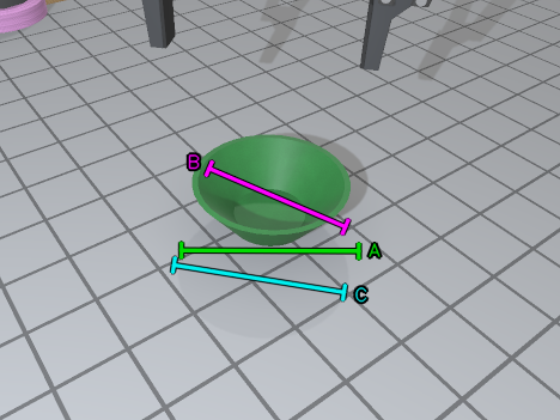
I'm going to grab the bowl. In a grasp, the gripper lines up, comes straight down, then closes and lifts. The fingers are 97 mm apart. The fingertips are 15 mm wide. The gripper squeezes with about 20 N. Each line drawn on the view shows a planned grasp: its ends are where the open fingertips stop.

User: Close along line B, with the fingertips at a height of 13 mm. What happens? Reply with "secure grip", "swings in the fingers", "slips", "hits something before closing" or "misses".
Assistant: secure grip
